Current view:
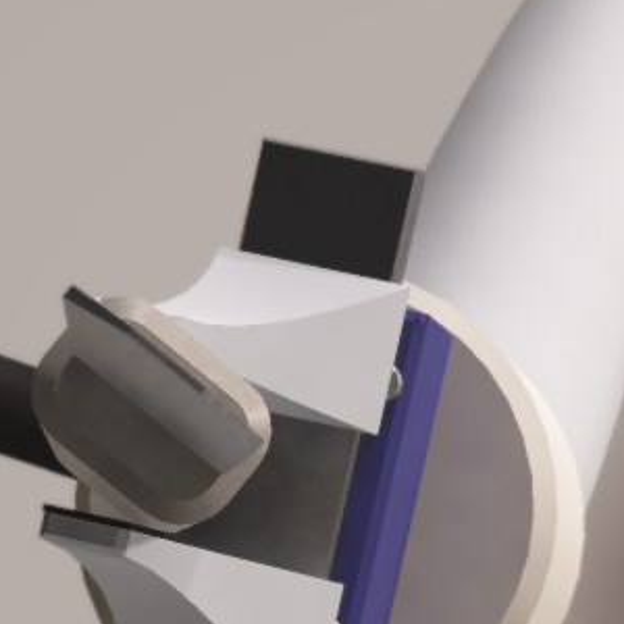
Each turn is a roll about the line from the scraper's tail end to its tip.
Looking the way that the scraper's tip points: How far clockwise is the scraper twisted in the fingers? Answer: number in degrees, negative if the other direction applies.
-26
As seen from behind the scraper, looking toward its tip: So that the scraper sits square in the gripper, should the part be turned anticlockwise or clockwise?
clockwise
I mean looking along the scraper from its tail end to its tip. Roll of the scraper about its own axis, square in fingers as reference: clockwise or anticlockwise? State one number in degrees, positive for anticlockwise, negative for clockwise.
26
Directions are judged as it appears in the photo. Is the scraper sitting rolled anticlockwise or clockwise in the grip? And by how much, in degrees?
26° clockwise
